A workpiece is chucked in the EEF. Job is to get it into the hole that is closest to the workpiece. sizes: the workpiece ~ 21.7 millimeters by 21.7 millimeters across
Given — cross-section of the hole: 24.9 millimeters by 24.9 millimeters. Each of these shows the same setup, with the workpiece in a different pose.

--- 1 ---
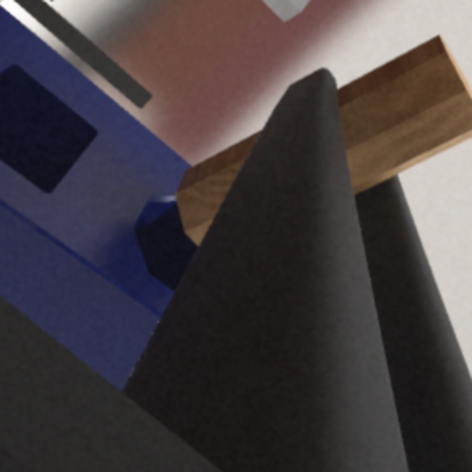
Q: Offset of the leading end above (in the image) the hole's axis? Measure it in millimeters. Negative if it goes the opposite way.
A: 2.4

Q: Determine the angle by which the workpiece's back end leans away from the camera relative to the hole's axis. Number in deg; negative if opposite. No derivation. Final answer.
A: 3

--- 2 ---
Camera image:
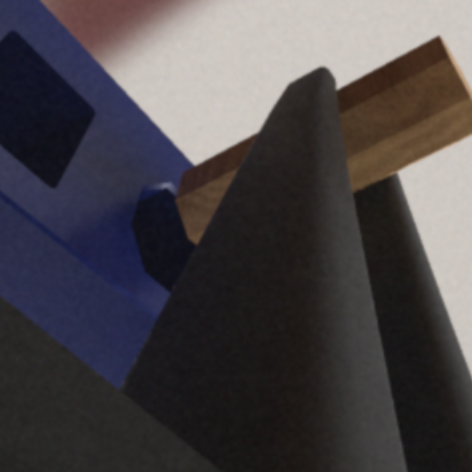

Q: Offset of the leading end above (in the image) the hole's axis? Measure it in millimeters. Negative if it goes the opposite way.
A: 1.9

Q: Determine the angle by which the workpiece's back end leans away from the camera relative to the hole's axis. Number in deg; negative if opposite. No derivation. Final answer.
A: -3

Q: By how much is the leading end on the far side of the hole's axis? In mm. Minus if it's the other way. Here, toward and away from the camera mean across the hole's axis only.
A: 2.6

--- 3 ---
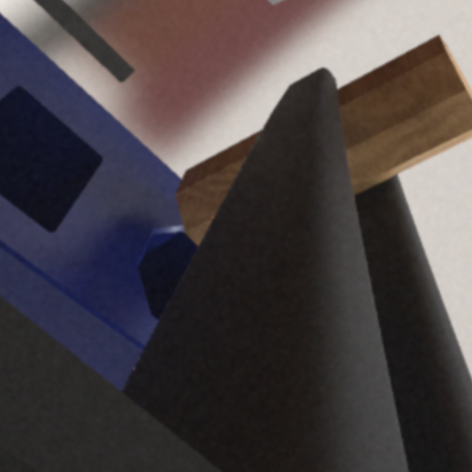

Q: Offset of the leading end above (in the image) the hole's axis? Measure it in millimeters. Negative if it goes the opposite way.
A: 10.9

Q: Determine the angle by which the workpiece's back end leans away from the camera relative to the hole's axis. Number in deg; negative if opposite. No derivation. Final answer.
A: 3

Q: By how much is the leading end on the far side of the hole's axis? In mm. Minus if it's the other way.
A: 3.8

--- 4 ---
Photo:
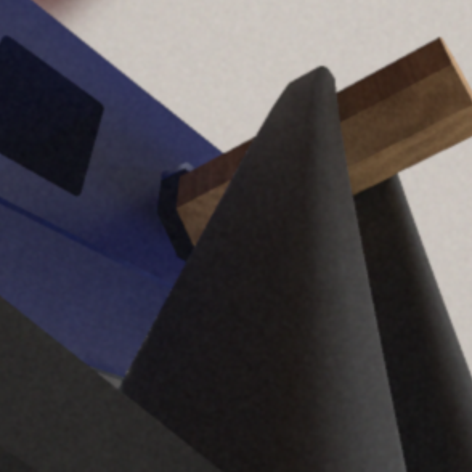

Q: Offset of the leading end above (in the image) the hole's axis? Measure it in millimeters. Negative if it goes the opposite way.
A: -0.3

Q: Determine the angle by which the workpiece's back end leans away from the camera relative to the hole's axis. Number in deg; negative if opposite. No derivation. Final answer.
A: 0

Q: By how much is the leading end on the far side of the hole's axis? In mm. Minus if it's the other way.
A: 0.4
